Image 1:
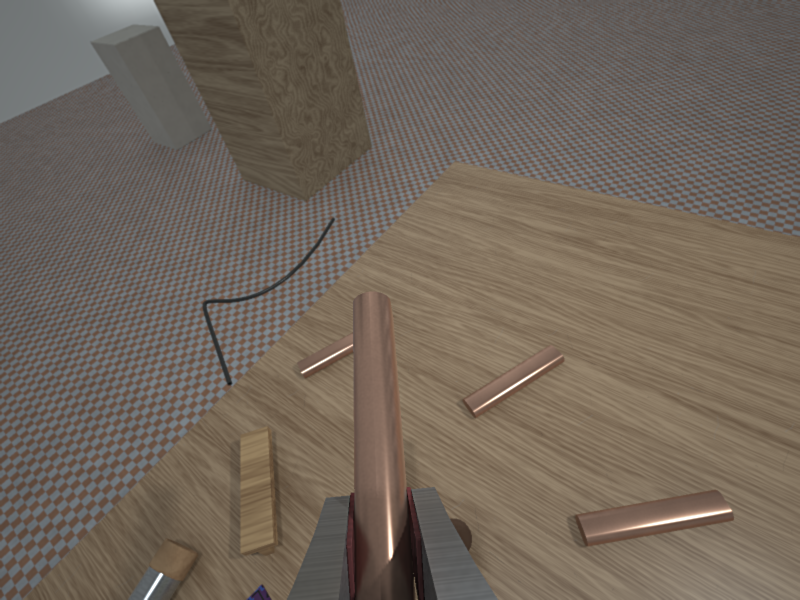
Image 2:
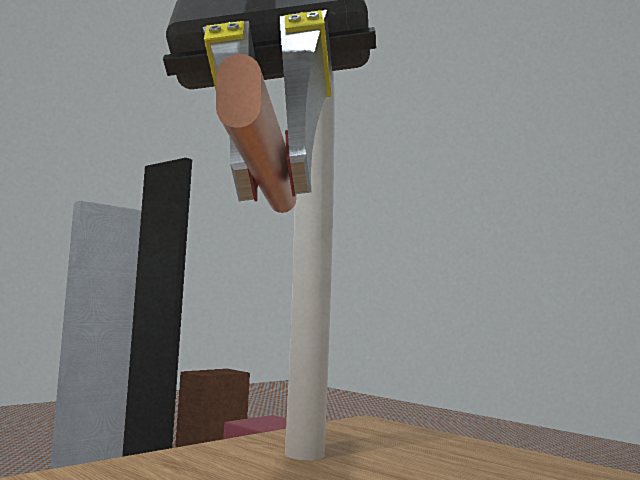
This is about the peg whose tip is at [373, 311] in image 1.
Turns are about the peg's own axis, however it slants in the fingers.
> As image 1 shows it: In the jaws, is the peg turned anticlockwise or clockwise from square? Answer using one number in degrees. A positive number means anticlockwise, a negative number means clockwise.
6
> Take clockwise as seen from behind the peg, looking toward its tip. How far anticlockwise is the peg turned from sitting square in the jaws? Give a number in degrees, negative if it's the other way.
6
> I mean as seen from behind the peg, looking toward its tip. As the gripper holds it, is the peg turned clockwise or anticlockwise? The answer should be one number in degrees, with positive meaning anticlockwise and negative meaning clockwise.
6
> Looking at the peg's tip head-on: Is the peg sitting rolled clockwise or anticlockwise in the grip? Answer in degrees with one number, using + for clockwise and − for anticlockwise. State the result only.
6
